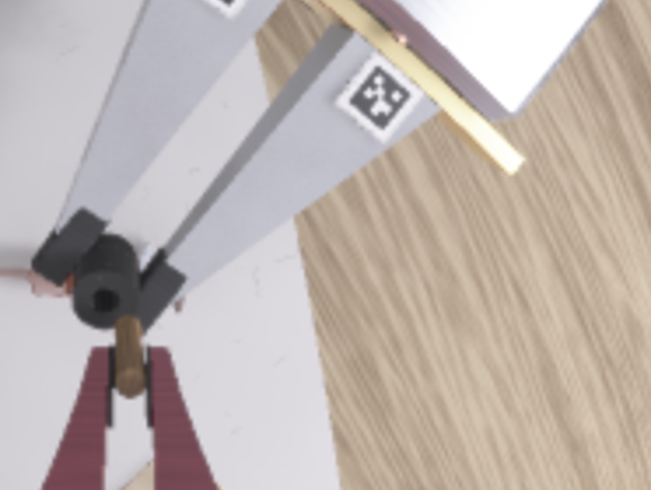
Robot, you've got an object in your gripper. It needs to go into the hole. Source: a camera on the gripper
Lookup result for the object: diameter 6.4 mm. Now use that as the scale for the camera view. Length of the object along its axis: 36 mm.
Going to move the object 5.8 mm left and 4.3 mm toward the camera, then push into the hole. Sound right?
No. Swing the object's tail end 12 degrees away from the camera, pivoting on its leading end. Then make that move, and push it straight in.
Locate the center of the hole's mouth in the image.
(104, 301)
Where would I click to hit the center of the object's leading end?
(127, 327)
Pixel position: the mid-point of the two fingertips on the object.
(130, 355)
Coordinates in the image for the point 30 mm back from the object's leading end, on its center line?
(130, 372)
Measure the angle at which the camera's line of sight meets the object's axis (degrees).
18 degrees
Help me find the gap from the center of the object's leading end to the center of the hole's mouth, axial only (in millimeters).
5.3 mm
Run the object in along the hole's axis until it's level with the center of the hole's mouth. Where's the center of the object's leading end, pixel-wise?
(127, 317)
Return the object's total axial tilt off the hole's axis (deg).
12 degrees
